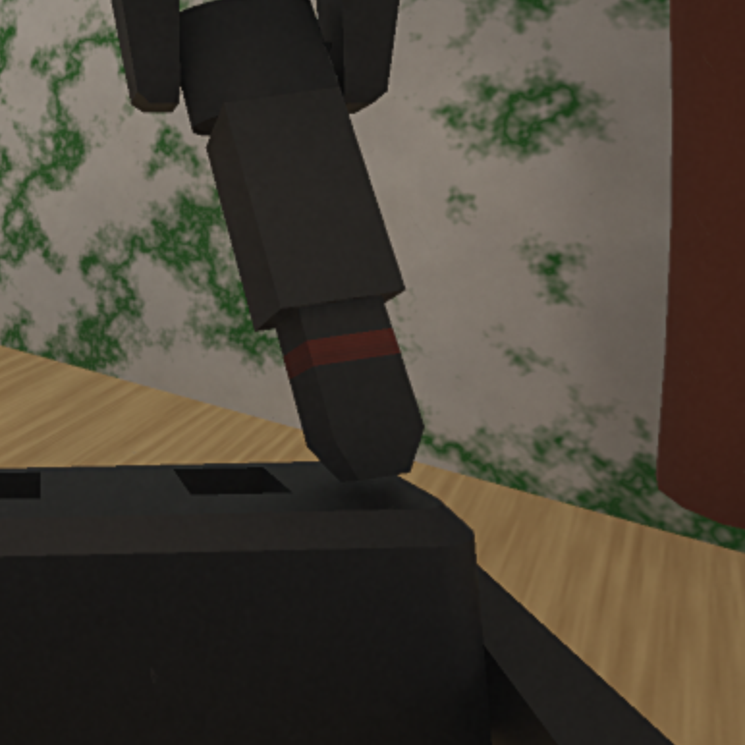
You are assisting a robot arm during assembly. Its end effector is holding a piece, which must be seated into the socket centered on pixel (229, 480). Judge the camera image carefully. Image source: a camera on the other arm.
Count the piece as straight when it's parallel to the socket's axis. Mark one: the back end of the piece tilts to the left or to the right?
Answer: left

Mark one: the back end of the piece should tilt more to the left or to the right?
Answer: right

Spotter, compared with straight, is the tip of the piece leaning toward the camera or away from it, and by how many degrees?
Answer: Toward the camera, 14°

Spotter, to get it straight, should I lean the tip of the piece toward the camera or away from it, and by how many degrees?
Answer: Away from the camera, 14°

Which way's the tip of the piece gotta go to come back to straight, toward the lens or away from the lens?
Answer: Away

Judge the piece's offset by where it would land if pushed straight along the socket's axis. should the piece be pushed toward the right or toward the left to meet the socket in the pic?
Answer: toward the left

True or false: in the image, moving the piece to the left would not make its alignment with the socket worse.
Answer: True

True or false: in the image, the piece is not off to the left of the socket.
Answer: True
